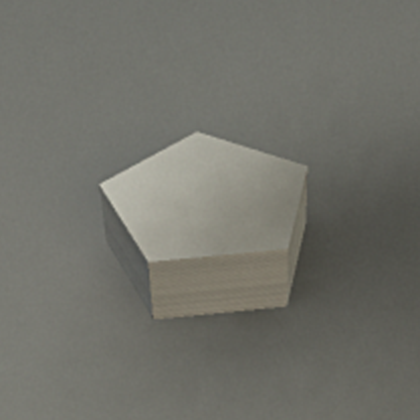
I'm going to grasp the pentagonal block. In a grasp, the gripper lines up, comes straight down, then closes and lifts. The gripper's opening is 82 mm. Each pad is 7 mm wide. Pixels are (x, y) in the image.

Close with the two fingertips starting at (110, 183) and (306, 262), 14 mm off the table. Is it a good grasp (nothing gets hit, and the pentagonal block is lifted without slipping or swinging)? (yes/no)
yes
